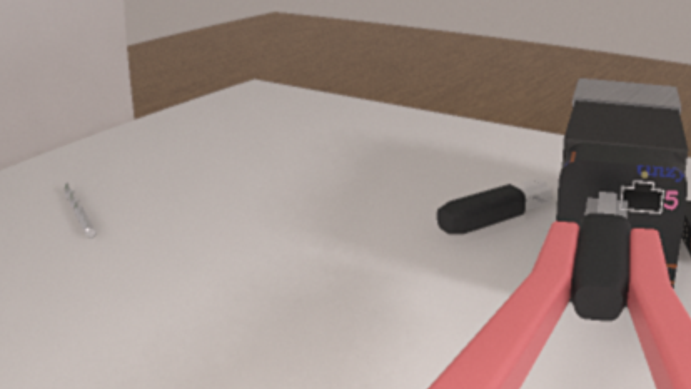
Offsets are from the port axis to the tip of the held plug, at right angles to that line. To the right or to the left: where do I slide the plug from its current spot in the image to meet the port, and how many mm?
To the right, 10.5 mm
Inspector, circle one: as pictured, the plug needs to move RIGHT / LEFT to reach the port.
Right
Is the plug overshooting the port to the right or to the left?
left
